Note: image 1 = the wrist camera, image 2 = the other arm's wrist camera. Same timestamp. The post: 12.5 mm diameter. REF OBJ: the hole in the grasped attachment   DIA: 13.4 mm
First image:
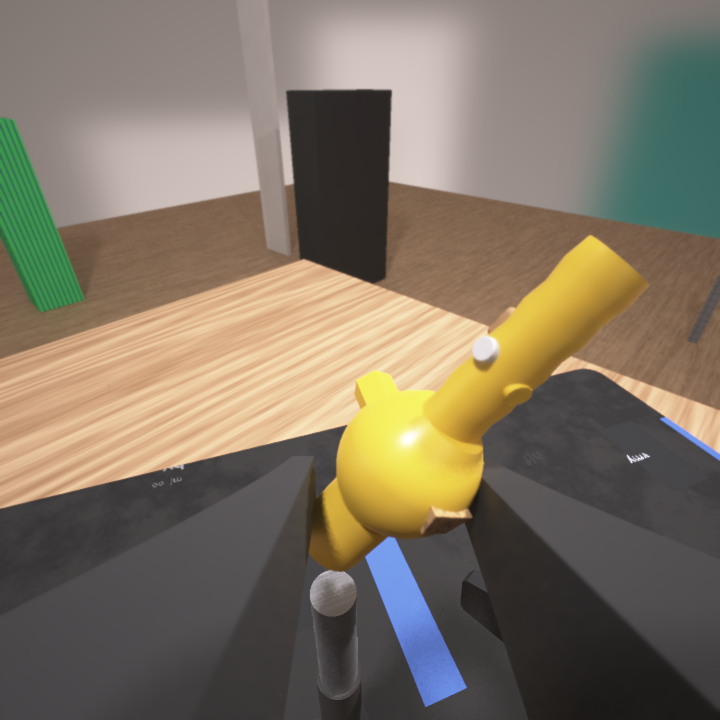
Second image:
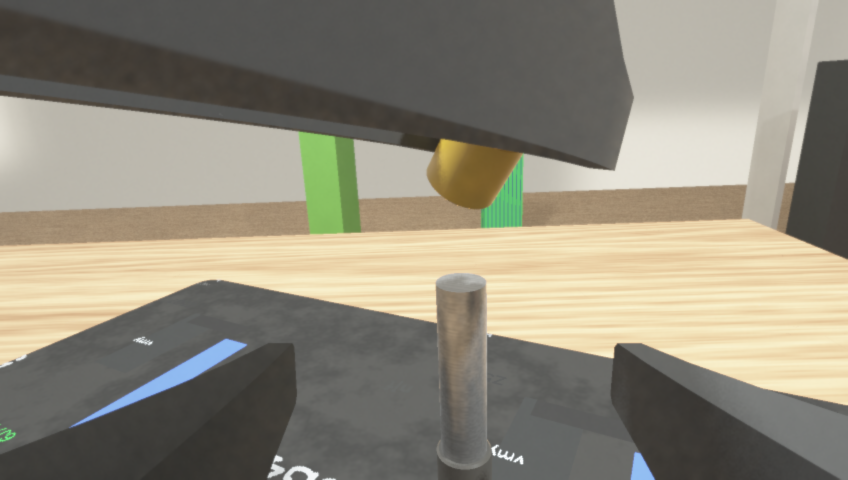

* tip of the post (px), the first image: [333, 592]
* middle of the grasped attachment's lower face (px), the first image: [330, 536]
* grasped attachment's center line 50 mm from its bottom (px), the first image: [477, 395]
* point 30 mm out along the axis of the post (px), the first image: [328, 521]
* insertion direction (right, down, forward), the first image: [0.00, 0.83, 0.55]
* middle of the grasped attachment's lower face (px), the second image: [460, 184]
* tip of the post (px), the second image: [460, 282]
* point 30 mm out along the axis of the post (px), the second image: [458, 158]
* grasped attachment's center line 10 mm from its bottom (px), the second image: [479, 149]
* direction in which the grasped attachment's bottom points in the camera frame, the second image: [-0.36, 0.68, 0.64]
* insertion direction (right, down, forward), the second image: [0.04, 0.95, 0.30]
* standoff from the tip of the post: 24.1 mm
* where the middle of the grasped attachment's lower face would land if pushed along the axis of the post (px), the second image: [462, 282]
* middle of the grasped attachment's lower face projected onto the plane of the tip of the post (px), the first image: [334, 591]
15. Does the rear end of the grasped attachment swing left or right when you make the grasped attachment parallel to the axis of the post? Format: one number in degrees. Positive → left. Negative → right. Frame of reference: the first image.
34.6
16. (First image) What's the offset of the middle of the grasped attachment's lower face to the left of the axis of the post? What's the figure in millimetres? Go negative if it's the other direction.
-0.3
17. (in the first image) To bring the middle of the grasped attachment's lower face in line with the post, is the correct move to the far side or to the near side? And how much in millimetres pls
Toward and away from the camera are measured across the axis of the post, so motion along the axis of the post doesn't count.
near side, 0.1 mm
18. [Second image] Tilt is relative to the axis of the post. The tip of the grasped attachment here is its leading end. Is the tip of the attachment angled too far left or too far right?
Too far left
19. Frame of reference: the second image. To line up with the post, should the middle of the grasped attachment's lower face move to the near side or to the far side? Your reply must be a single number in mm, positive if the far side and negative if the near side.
0.0
